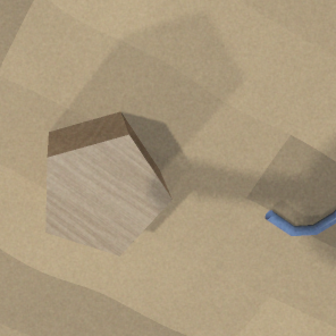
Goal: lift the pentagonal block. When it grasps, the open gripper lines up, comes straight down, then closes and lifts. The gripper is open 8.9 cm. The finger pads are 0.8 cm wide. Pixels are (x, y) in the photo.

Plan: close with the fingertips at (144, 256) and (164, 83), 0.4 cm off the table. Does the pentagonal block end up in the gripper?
No.
